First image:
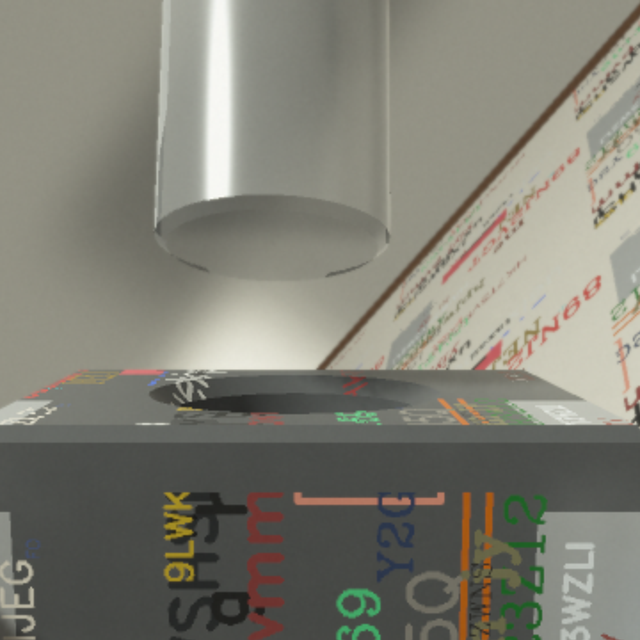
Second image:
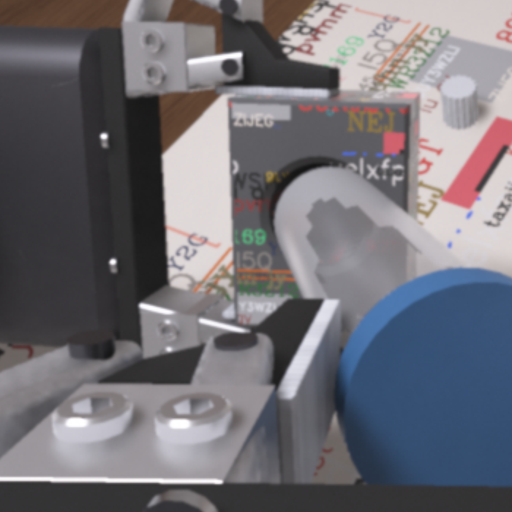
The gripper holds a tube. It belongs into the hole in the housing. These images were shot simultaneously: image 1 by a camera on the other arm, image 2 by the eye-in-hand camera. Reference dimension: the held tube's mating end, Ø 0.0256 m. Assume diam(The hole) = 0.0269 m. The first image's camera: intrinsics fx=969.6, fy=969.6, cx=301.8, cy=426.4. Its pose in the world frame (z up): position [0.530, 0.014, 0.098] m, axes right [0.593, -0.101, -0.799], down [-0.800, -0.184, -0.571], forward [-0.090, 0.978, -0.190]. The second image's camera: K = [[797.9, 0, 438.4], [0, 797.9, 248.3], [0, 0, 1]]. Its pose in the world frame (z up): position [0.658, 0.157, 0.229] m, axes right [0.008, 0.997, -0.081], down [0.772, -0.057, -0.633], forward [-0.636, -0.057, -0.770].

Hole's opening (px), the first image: (294, 391)
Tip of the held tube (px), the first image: (272, 249)
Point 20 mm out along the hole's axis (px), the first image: (294, 199)
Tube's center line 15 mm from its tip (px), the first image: (274, 120)
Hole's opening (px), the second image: (320, 217)
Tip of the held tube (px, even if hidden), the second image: (329, 220)
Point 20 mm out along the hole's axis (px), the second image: (305, 235)
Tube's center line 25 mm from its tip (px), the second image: (350, 247)
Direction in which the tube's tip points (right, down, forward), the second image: [-0.30, -0.25, 0.92]
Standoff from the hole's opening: 15.0 mm
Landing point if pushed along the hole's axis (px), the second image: (338, 208)
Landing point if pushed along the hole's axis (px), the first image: (273, 385)
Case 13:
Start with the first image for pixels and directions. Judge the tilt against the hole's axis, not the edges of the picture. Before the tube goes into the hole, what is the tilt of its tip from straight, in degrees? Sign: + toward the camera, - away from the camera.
+18.7°
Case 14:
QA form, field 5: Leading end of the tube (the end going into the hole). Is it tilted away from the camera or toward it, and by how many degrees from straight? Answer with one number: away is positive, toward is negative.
-18.7°
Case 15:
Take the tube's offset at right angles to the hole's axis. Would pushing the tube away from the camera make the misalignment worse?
Yes
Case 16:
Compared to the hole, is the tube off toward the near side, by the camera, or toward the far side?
Toward the far side, 4.8 mm.
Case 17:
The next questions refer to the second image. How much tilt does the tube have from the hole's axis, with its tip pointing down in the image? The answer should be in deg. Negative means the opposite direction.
-1.3
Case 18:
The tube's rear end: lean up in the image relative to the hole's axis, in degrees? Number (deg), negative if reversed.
-1.3
